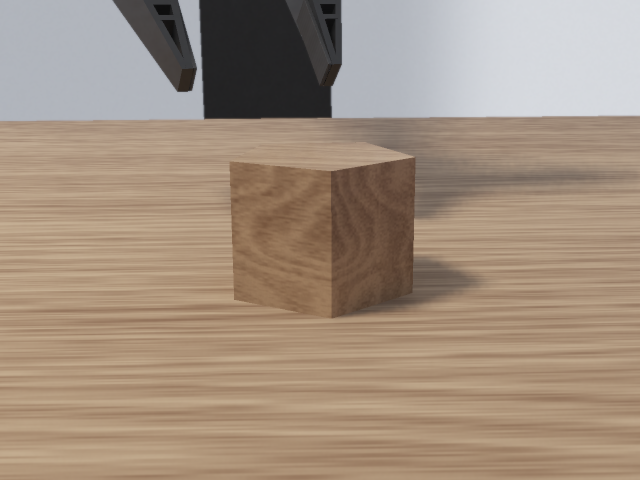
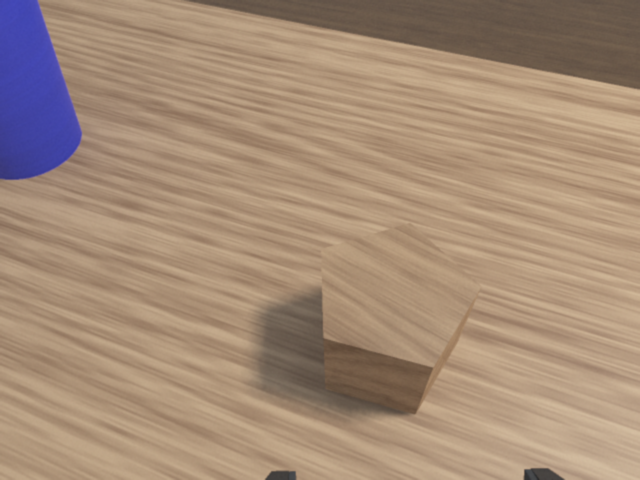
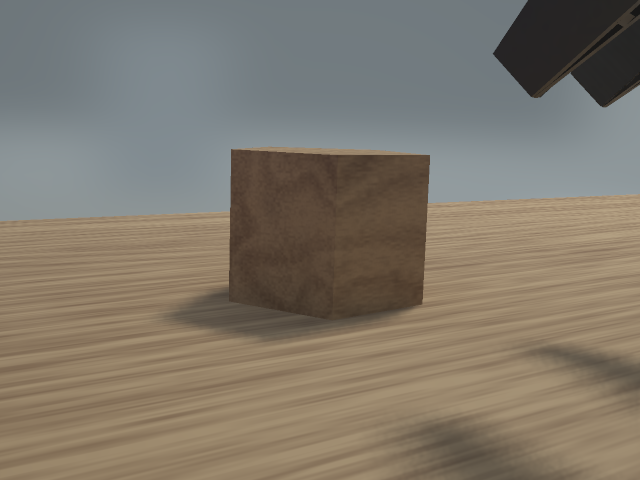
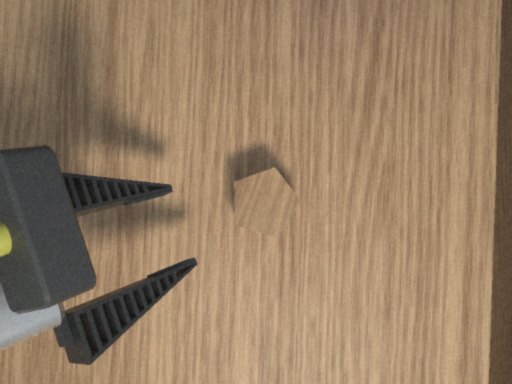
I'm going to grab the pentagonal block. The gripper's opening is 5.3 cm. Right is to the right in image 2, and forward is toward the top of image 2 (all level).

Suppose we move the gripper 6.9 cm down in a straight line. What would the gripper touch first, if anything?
The table
